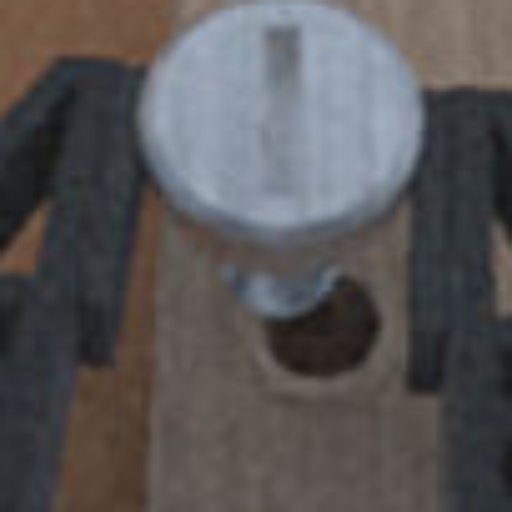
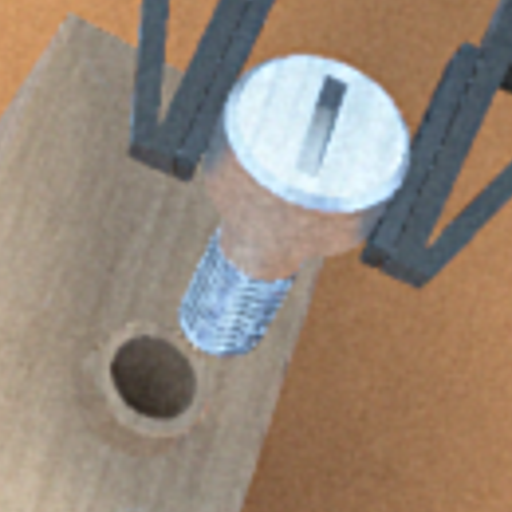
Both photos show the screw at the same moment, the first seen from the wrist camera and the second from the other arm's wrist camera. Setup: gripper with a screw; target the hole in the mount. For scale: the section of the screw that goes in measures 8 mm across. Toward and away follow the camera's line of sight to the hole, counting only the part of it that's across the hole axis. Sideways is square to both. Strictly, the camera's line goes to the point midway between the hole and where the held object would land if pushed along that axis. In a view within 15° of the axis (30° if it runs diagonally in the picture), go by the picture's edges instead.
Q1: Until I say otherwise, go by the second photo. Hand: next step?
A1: Swing the screw's rear end 9 degrees right, pivoting on its leading end. Move the screw 1.0 mm left. Then slide it straight in.
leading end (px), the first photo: [278, 263]
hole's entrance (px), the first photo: [321, 324]
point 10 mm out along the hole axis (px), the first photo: [300, 285]
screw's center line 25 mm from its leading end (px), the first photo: [280, 138]
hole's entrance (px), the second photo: [154, 377]
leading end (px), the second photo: [220, 322]
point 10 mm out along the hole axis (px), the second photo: [196, 331]
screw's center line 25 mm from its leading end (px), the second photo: [304, 159]
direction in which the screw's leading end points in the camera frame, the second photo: [-0.18, 0.53, 0.83]
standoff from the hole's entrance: 13.7 mm
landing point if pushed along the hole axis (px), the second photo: [161, 385]
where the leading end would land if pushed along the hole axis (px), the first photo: [308, 319]
